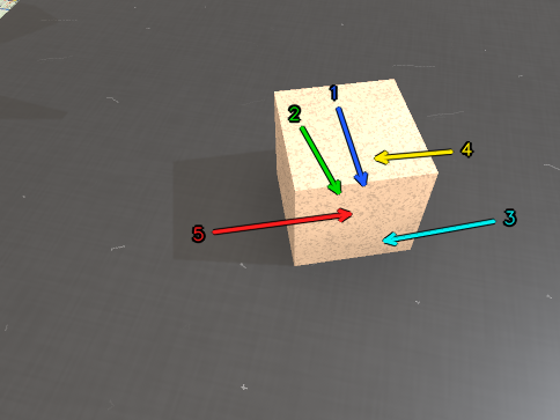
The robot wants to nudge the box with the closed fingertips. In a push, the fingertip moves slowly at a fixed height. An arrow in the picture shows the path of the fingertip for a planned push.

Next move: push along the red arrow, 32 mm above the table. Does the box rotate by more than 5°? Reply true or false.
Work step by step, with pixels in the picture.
The push goes from (214, 232) to (349, 214).
In the picture, it goes mostly right.
The center of mass is at (344, 172).
The push's line passes below the center of mass.
Pushing right, below the center of mass, turns it counterclockwise.
Answer: true
